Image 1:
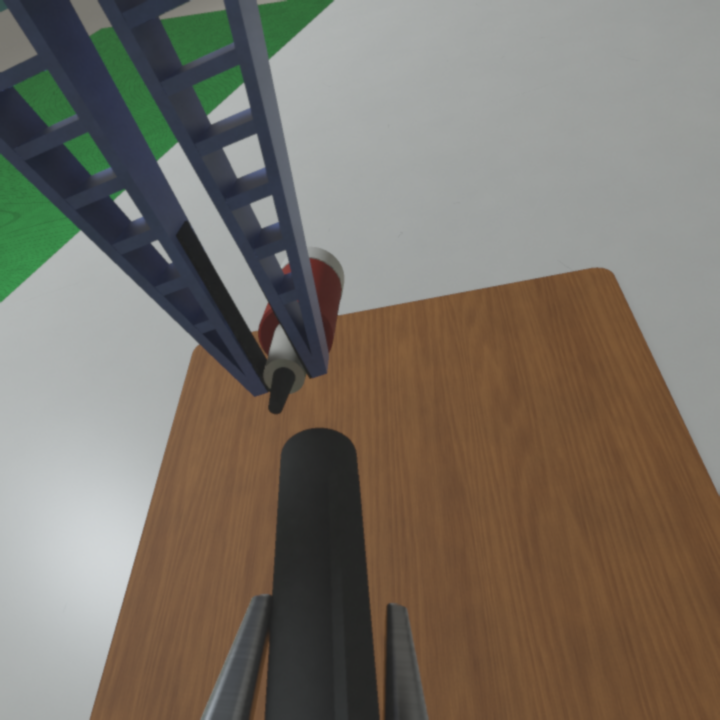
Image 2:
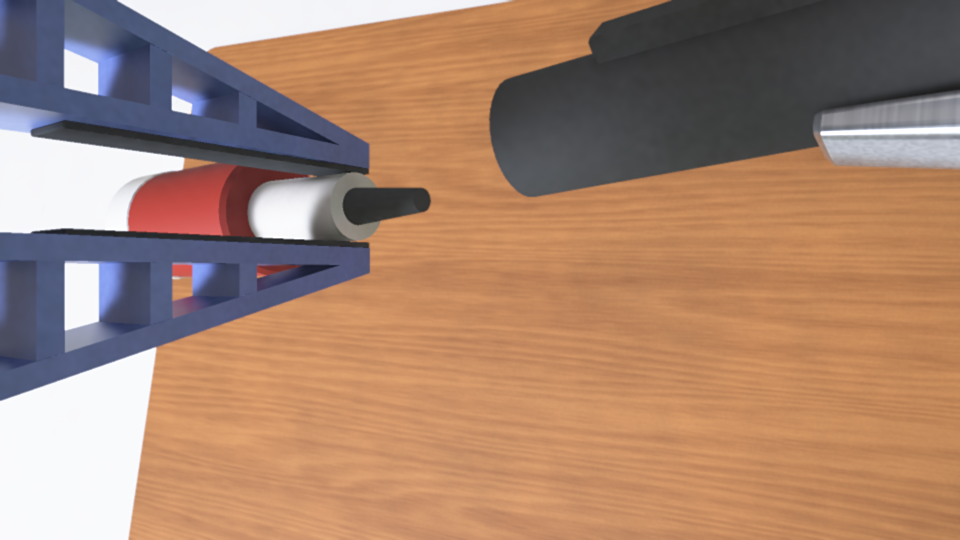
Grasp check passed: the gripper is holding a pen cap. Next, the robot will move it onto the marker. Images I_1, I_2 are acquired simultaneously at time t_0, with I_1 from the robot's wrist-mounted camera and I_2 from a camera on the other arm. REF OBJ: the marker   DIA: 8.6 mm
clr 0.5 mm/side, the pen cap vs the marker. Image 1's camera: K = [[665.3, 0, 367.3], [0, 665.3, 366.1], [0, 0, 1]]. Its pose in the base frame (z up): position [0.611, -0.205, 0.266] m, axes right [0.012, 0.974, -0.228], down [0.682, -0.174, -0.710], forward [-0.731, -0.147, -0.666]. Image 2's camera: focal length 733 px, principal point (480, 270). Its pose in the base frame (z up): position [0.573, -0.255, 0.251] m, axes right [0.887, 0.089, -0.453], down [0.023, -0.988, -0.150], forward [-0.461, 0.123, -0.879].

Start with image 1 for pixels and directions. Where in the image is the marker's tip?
(275, 408)

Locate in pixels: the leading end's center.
(318, 456)

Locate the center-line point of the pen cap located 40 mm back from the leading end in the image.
(321, 685)

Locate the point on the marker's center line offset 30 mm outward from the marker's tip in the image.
(240, 533)

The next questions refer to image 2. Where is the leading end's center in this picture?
(521, 138)

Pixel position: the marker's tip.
(422, 199)

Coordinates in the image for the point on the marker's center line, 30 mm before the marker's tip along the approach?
(692, 172)

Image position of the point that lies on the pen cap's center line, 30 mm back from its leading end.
(832, 65)

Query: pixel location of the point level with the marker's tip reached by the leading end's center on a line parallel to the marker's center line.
(462, 147)

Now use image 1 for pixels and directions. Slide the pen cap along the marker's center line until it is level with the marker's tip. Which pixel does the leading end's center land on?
(323, 426)

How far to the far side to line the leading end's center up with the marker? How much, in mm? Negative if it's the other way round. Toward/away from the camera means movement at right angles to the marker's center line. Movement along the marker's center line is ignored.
-2

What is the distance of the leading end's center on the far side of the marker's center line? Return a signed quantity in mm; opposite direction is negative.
2

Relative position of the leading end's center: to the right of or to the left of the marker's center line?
Right

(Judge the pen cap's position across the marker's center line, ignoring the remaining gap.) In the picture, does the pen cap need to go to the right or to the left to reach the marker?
It needs to go to the left.

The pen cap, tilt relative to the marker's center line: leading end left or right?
Left

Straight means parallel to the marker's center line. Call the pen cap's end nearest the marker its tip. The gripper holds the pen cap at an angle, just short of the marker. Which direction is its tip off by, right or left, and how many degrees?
Left, 7 degrees

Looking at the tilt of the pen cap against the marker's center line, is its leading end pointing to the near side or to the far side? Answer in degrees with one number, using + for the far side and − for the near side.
-1

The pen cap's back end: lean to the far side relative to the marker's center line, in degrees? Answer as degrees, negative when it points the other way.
1

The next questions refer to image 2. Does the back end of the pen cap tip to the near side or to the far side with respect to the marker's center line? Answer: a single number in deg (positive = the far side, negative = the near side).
6

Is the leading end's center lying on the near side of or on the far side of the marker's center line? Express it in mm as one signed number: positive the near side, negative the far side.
-8
